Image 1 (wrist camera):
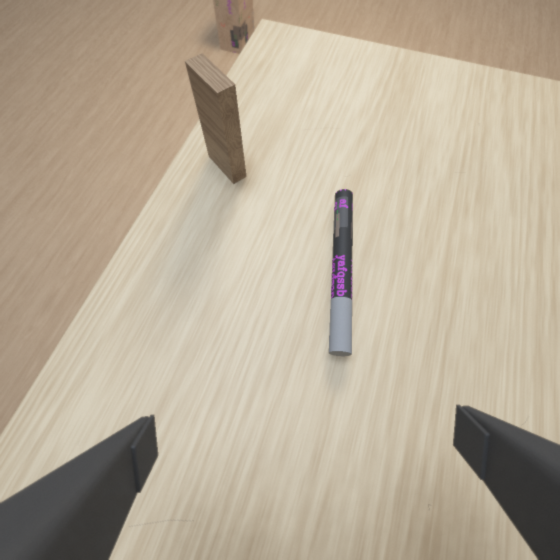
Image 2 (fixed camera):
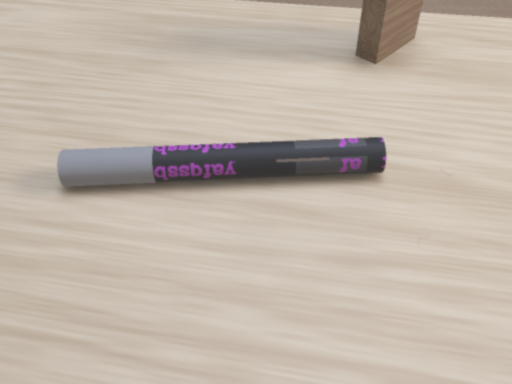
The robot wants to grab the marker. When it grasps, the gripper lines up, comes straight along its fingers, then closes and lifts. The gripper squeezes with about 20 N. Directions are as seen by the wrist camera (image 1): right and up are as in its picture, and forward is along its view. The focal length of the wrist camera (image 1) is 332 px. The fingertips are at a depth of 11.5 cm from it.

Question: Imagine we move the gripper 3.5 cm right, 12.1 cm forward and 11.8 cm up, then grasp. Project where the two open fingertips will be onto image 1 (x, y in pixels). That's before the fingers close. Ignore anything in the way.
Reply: (269, 189) and (413, 186)

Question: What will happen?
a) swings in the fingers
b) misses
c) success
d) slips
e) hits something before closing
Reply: b
